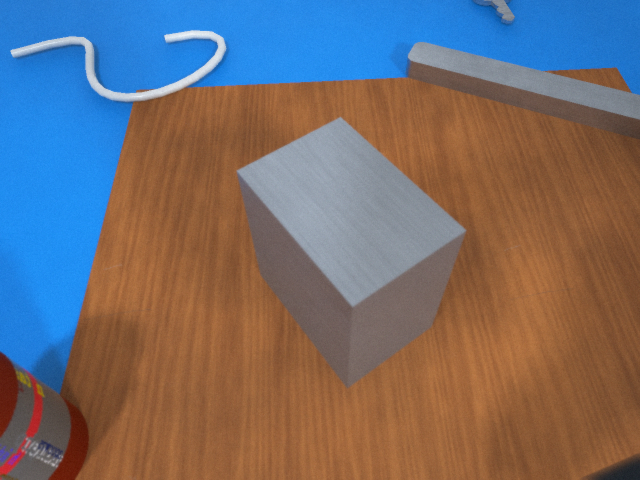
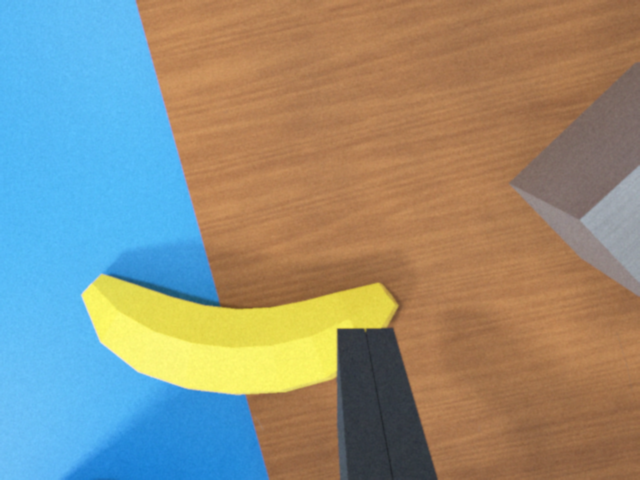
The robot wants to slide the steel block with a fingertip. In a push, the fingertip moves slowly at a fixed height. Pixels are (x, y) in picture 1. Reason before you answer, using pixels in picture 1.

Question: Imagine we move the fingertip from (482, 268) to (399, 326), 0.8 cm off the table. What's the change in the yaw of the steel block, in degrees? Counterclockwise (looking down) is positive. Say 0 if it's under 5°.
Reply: Center of mass: (344, 256)
Looking along the push, its line passes 2.5 cm left of the center of mass.
Pushing on the left turns it clockwise.
Answer: -36
